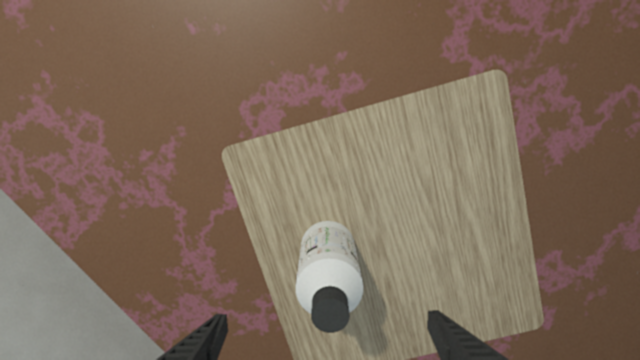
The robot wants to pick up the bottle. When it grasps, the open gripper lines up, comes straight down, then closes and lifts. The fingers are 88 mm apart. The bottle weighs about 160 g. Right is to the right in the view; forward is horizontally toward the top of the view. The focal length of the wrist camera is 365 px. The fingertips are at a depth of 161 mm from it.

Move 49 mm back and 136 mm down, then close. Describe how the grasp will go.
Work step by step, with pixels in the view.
Open fingertips: [272, 271] and [377, 269]
Their height above the table: 71 mm
Way in: clear.
The fingers overlap it by 48 mm from their tips.
Width at the pads: 52 mm
Once gripped, the pads press on it about 15° from head-on.
Weight: about 160 g
Center of mass: [328, 269], 10 mm horizontally from the middle of where it's gripped
The pads can hold that.
Answer: It's held firmly, and lifts cleanly.

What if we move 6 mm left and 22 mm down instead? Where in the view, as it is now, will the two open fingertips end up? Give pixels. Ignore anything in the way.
[225, 294] and [401, 291]

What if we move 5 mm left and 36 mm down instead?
[235, 280] and [399, 277]

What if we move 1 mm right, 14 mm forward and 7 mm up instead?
[224, 303] and [436, 300]

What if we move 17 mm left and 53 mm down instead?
[222, 265] and [373, 262]

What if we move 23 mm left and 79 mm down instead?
[223, 246] and [358, 243]

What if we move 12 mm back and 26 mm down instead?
[242, 310] and [411, 308]

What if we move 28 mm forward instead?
[223, 265] and [431, 262]
